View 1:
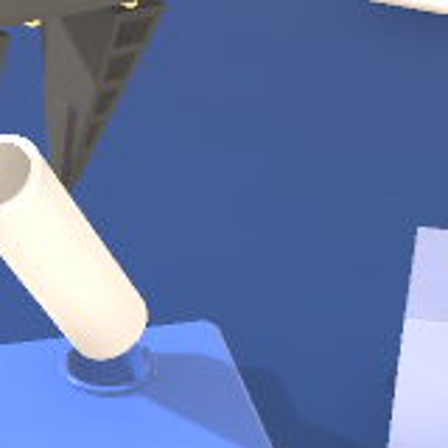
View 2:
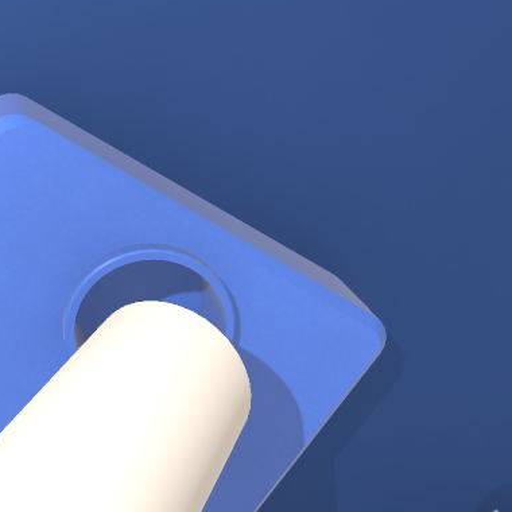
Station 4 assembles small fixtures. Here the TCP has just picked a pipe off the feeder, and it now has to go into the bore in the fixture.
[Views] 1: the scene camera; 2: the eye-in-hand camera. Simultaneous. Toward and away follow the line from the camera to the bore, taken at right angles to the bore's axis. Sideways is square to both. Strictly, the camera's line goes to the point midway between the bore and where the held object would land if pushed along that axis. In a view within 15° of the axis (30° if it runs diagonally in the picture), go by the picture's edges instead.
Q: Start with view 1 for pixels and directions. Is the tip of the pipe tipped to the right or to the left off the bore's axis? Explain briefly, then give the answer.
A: Tip at x=108, y=322
50 mm back along its center line: x=42, y=235
If it were straight, that would be at x=107, y=177
The difference has a component of 64.6 px to the left
At about 3.51 px/mm, that's 64.6 / 3.51 = 18.4 mm
Its back end leans asin(18.4 / 50) = 22° that way, so its tip points to the right
So: Right
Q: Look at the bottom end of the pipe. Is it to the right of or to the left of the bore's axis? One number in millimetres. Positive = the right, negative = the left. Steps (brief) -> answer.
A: Tip at x=108, y=322, bore at x=107, y=361
Gap along the axis ≈ 14.5 mm
Pushed straight in, it lands at x=108, y=361
Its miss has a component of 0.4 px to the right
Scale that way ≈ 3.2 px/mm
Offset = 0.4 / 3.2 = 0.1 mm
So: 0.1
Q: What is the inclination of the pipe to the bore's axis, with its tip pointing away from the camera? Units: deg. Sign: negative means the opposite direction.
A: 24
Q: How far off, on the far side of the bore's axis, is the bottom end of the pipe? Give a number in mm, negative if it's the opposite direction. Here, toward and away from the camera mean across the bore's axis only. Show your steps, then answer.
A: View 1: tip at x=108, y=322, bore at x=107, y=361
View 2: tip at x=168, y=376, bore at x=149, y=330
Let g be the gap along the axis, d the offset away from view 1's camera, and s the offset to the right in view 1
s ≈ 0.1 mm
In view 1 it looks 11.7 mm out along the axis: 0.81 g + 0.58 d = 11.7
In view 2 it looks 0.0 mm across the axis (right is positive): 0.9 d + 0.43 s = 0.0
Solving: g = 14.5 mm, d = 0.0 mm
So: 0.0
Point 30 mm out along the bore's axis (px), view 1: x=107, y=279
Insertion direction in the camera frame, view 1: [-0.04, 0.71, 0.70]
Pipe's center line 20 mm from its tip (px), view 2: x=118, y=448
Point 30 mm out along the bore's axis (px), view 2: x=192, y=437
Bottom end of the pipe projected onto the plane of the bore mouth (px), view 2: x=150, y=330
